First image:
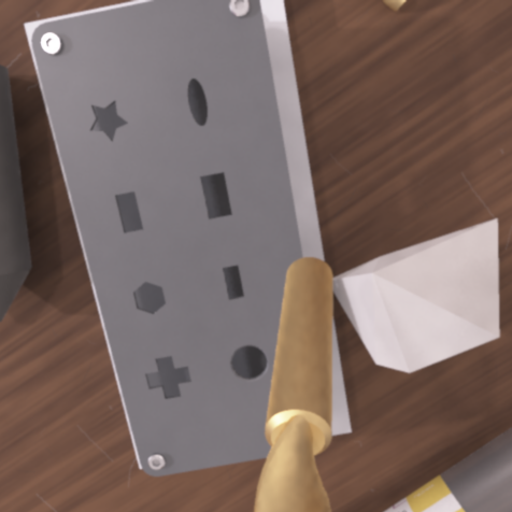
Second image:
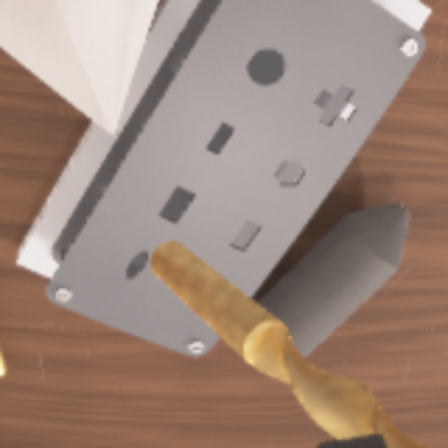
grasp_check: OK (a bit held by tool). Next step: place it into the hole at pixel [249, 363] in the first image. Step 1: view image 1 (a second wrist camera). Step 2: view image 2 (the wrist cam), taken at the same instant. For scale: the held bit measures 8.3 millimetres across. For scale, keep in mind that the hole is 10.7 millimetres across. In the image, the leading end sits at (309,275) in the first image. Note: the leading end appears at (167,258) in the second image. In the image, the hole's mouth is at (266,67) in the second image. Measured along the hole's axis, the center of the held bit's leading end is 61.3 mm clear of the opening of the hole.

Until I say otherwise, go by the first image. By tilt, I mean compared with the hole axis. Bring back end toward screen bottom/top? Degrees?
Toward screen top, 21°
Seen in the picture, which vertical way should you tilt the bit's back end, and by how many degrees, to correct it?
Up, 21°
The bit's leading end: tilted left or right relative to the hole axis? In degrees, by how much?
7° right
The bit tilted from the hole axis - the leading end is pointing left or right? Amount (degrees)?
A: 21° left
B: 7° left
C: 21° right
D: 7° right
D
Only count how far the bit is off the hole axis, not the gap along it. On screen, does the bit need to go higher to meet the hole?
No
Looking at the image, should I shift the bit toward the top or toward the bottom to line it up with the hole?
Shift it toward the bottom of the image.
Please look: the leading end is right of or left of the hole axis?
right
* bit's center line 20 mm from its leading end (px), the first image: (304,340)
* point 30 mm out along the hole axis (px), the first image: (248,400)
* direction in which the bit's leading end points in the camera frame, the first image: [0.11, -0.57, 0.82]
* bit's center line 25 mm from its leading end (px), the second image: (223,307)
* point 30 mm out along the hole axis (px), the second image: (292,106)
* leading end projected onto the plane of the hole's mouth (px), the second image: (151,136)
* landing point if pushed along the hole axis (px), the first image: (289,241)
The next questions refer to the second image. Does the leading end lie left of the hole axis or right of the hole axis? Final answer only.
left
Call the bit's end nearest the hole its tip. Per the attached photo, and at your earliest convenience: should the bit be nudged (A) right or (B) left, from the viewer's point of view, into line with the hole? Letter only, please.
A
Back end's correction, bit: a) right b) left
b
